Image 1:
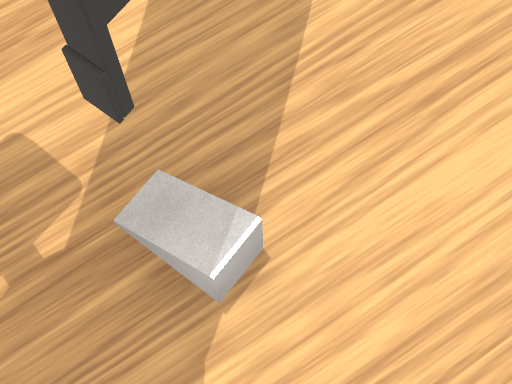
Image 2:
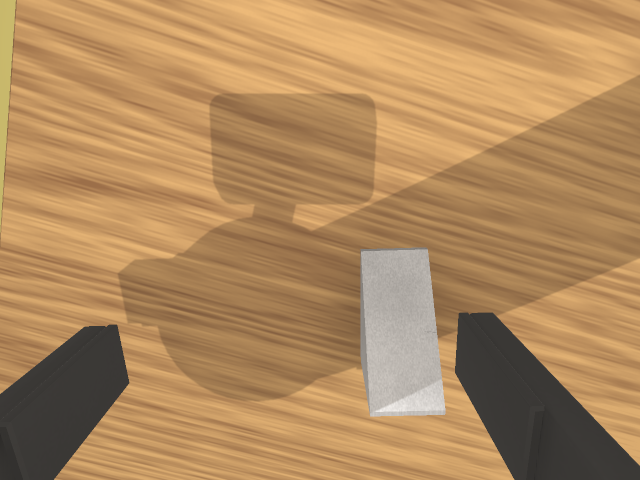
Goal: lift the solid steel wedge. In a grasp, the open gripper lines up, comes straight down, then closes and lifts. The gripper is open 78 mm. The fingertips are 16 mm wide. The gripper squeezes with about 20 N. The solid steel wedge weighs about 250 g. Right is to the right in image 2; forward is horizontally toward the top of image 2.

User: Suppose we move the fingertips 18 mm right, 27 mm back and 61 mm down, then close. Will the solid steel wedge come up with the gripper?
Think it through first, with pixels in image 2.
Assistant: Open fingertips: [252, 328] and [443, 322]
Their height above the table: 16 mm
Way in: clear.
The fingers overlap it by 9 mm from their tips.
Width at the pads: 29 mm
Once gripped, the pads press on it about 5° from head-on.
Weight: about 250 g
Center of mass: [396, 336], 7 mm horizontally from the middle of where it's gripped
The pads can hold that.
Answer: Yes.

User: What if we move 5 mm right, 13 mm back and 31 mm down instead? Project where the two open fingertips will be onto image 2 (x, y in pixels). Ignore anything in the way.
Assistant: [194, 335] and [434, 326]

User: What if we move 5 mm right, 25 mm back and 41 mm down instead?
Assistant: [207, 351] and [423, 344]

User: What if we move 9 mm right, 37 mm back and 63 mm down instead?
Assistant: [233, 346] and [416, 340]

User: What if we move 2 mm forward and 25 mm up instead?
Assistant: [49, 426] and [507, 412]
